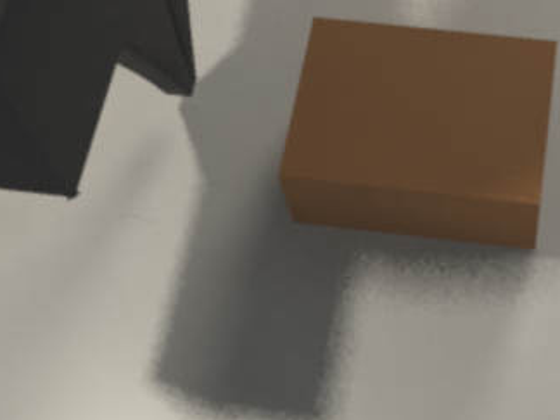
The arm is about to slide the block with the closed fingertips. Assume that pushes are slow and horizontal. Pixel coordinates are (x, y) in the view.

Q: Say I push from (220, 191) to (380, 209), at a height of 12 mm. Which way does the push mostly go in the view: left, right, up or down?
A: right

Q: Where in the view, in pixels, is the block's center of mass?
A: (423, 132)

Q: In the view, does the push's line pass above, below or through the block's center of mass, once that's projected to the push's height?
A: Below it

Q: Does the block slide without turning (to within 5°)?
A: No.
